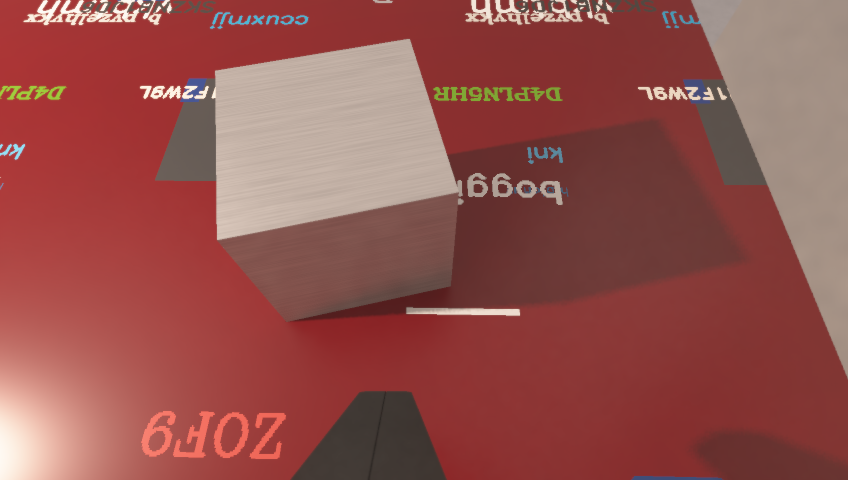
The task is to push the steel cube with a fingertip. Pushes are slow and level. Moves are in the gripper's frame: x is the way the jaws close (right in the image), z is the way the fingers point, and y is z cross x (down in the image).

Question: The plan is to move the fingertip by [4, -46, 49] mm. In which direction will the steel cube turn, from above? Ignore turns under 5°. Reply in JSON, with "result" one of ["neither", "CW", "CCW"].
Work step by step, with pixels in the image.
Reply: The push goes from [386, 402] to [411, 158].
In the image, it goes mostly up.
The center of mass is at [344, 188]. Projected to the push's height, it's at [329, 136].
The push's line passes right of the center of mass.
Pushing up, right of the center of mass, turns it counterclockwise.
Answer: {"result": "CCW"}

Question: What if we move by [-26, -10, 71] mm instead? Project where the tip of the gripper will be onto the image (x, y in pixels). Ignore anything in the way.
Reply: [333, 251]
